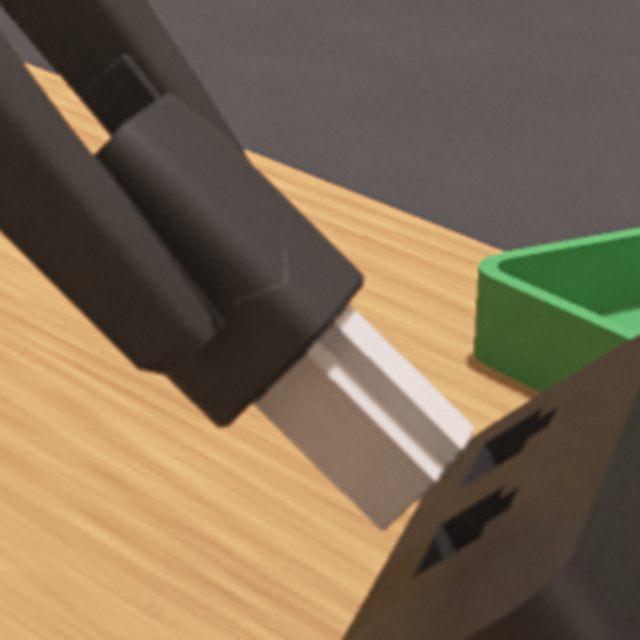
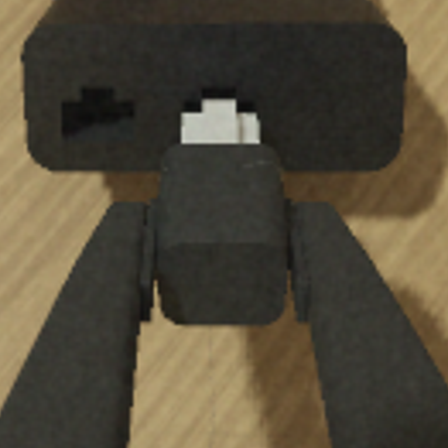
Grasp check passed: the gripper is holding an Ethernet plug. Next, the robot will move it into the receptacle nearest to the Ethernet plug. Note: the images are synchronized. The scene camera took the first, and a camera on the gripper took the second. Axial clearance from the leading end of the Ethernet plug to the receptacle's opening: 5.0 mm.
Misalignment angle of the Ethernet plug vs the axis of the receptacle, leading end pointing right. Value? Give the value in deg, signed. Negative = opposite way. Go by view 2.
1
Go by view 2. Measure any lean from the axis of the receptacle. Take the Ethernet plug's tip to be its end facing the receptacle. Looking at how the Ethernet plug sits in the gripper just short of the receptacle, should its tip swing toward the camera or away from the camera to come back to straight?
Its tip should swing 11° away from the camera.
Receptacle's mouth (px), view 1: (459, 530)
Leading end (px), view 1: (425, 482)
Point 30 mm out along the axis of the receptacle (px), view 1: (252, 236)
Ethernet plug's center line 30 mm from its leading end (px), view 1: (168, 228)
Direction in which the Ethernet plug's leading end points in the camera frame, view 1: [0.71, 0.70, 0.00]
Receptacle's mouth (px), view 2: (218, 120)
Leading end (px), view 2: (219, 130)
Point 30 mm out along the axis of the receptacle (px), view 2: (223, 191)
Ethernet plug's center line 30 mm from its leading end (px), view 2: (221, 245)
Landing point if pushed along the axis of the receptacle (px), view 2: (218, 121)
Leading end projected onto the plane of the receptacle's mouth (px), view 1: (459, 530)
